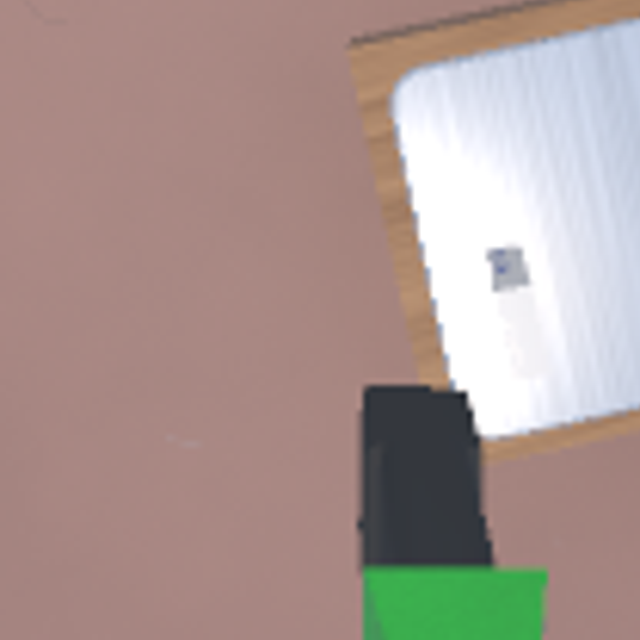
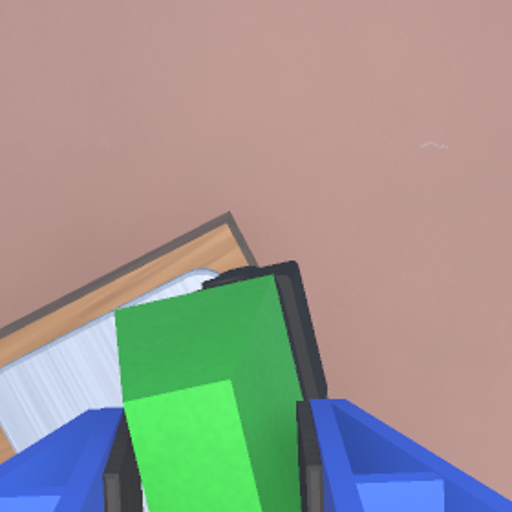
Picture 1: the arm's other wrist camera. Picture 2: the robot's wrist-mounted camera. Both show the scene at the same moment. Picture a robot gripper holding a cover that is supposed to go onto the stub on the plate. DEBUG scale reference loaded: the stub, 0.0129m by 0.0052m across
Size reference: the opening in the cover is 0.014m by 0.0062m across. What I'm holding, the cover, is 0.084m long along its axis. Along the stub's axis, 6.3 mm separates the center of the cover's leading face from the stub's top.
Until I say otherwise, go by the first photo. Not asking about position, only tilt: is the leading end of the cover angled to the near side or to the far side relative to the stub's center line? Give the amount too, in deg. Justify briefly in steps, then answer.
If it were straight, the cover would be seen about 19° from end-on
It's seen about 23° from end-on
Its back end leans 23 - 19 = 4° to the far side, so its leading end points to the near side
Answer: Near side, 4 deg
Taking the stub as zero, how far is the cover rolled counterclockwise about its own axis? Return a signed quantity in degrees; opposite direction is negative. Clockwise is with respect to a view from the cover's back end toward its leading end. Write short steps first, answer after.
Across its leading end, its midline runs from (360, 461) to (465, 462)
Matched to the stub, that would run from (361, 472) to (464, 450)
So it's rolled about 14° clockwise
Answer: -14
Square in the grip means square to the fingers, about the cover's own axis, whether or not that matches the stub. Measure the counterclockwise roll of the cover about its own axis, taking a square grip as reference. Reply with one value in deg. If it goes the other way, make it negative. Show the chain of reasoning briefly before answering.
Across its leading end, its midline runs from (360, 461) to (465, 462)
Square in the fingers, that would run from (361, 451) to (463, 471)
So it's rolled about 11° counterclockwise
Answer: 11
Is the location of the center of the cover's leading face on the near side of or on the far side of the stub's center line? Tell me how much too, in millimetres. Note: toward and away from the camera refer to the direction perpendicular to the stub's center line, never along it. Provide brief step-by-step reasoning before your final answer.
The first photo: leading end at (412, 461), stub at (522, 333)
The second photo: leading end at (269, 335), stub at (208, 442)
Let g be the gap along the axis, d the offset away from the first photo's camera, and s the offset to the right in the first photo
s ≈ -16.3 mm
In the first photo it looks 13.3 mm out along the axis: 0.25 g + 0.96 d + 0.13 s = 13.3
In the second photo it looks -17.7 mm out along the axis: 0.3 g - 0.83 d + 0.47 s = -17.7
Solving: g = 6.4 mm, d = 14.4 mm
Answer: Far side, 14.4 mm
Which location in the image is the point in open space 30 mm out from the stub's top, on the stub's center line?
(537, 396)
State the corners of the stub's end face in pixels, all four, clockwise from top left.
(493, 292), (531, 283), (550, 374), (513, 382)
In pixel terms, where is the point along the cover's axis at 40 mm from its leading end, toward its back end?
(434, 600)
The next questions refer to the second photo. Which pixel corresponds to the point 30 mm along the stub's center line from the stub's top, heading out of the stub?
(198, 508)
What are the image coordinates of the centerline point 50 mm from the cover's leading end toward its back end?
(236, 403)
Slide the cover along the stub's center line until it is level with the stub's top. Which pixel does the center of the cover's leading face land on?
(269, 327)
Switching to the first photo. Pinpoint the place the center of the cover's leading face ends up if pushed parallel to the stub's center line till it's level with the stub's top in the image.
(412, 447)
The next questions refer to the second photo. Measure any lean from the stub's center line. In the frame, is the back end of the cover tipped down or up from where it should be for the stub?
up
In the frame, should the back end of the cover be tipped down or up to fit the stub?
down
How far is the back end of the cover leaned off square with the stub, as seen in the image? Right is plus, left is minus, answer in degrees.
-5°
